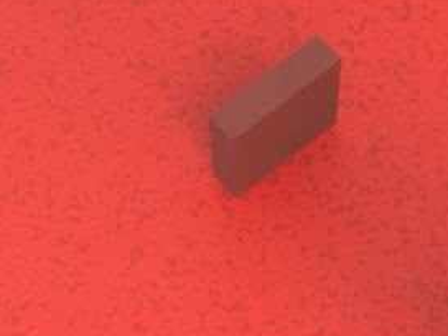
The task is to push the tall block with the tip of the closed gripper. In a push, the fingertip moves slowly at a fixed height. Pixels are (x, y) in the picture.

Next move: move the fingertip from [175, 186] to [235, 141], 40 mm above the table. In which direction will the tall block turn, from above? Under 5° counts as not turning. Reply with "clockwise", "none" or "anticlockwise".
none
